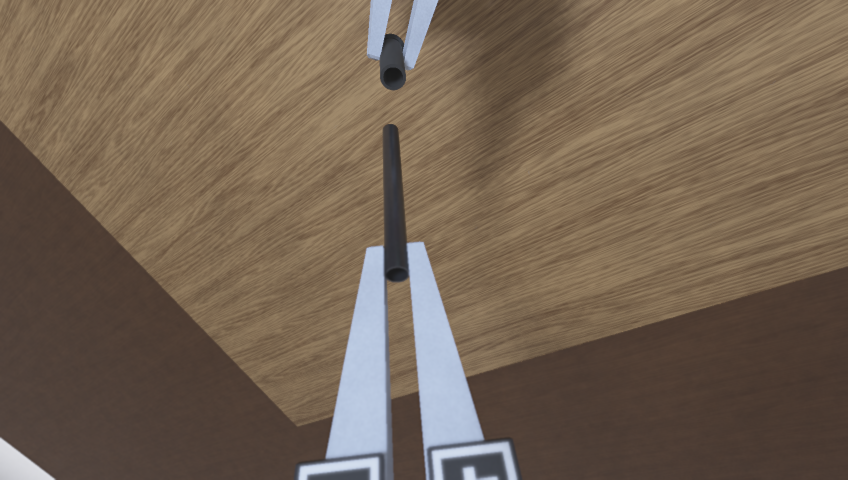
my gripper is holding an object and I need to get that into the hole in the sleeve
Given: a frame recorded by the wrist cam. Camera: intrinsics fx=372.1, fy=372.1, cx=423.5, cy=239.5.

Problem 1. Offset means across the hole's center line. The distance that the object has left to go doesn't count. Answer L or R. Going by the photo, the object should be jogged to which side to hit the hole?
R
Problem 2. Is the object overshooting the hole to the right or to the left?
left
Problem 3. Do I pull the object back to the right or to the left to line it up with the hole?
right
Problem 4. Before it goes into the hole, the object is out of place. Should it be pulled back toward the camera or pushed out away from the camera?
Pulled back
